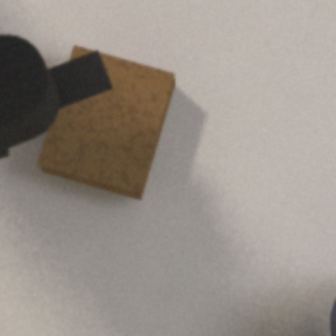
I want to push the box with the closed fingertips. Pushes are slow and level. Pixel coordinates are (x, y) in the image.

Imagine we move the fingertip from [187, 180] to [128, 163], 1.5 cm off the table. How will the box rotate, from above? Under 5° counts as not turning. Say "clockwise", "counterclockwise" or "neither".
clockwise

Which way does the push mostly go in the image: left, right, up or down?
left
